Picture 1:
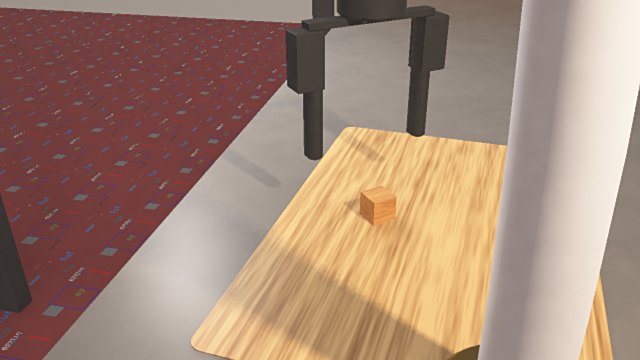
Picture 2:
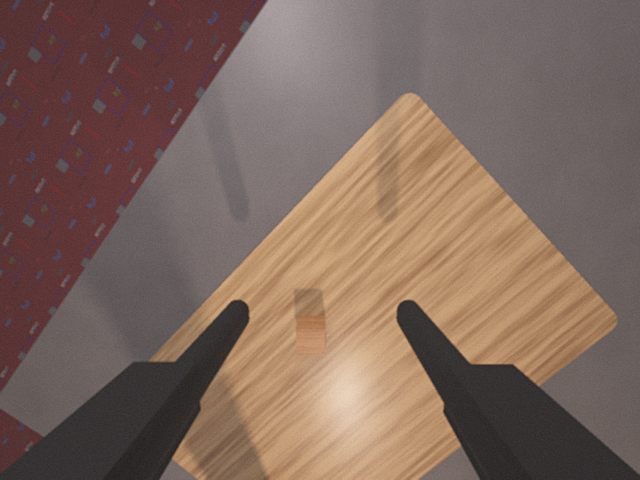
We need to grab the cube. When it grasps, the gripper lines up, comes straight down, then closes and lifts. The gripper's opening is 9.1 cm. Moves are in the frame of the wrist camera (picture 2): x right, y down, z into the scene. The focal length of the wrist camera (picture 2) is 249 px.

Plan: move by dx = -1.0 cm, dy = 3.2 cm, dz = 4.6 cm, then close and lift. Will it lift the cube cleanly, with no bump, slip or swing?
Yes

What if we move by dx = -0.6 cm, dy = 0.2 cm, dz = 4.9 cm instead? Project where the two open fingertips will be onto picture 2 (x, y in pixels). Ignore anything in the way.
(260, 298) and (370, 298)
